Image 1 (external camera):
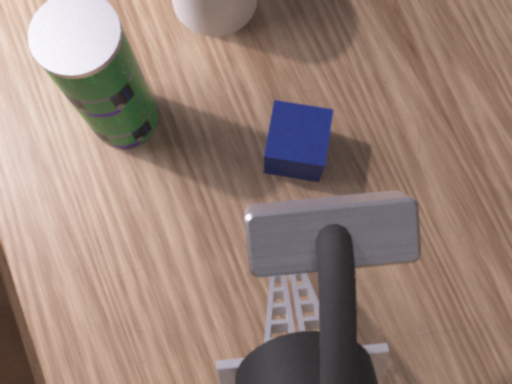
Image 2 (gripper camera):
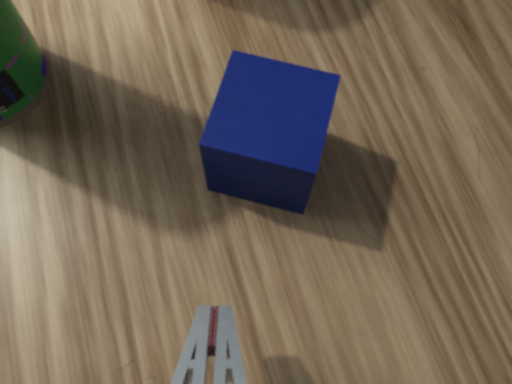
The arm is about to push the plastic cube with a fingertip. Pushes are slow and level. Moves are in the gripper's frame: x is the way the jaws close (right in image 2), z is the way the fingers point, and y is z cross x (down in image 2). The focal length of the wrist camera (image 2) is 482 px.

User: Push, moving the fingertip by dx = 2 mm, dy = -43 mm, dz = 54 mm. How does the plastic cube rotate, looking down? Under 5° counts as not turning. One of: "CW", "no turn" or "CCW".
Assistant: CW

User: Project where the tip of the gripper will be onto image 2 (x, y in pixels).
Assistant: (224, 130)

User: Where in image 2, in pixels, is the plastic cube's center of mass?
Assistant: (269, 136)

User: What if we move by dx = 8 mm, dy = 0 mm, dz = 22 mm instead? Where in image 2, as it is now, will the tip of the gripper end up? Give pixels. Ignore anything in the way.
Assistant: (239, 270)

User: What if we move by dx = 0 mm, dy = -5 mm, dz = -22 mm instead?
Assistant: (210, 351)

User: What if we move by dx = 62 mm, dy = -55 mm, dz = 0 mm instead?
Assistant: (430, 162)
